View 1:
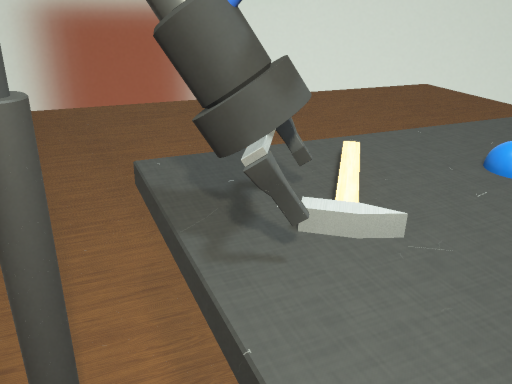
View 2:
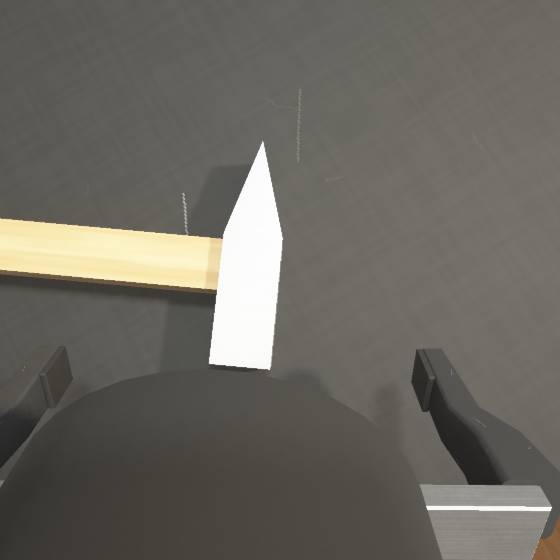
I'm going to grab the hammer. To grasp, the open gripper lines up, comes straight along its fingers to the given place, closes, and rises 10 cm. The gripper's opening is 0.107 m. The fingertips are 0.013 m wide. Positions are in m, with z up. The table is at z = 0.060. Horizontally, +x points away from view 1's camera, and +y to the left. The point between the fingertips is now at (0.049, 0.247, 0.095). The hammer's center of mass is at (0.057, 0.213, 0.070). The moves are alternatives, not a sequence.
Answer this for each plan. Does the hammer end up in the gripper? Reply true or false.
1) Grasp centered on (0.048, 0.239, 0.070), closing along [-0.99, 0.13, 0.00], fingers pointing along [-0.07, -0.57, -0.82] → true
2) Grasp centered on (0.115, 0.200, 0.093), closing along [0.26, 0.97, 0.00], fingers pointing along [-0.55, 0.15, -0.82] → false
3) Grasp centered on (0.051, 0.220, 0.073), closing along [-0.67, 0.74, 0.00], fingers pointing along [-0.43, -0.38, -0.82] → false
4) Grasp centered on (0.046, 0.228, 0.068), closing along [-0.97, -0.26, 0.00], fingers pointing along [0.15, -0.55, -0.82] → true
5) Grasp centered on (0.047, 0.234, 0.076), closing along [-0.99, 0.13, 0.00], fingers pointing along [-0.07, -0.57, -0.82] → true
